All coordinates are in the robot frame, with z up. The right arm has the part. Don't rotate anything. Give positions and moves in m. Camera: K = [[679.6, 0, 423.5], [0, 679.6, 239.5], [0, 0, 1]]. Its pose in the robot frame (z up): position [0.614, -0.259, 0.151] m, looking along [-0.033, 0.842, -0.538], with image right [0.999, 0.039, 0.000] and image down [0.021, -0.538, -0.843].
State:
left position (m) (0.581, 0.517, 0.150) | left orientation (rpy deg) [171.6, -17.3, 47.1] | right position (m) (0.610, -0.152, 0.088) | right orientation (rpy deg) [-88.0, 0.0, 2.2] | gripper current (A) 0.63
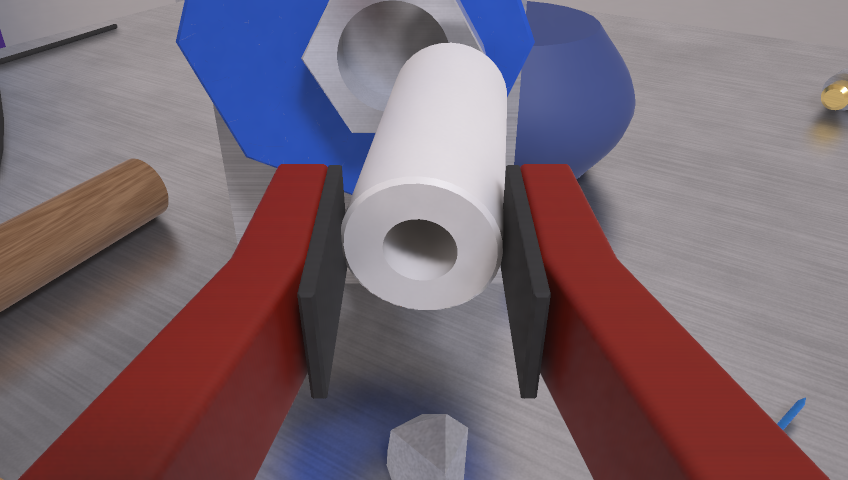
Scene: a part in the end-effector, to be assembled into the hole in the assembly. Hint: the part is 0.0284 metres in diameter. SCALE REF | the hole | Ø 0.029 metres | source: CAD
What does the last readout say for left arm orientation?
[171.6, -17.3, 47.1]
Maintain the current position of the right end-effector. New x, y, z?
(0.610, -0.152, 0.088)
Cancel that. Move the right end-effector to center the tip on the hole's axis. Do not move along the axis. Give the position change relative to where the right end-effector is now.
(-0.014, -0.001, 0.007)
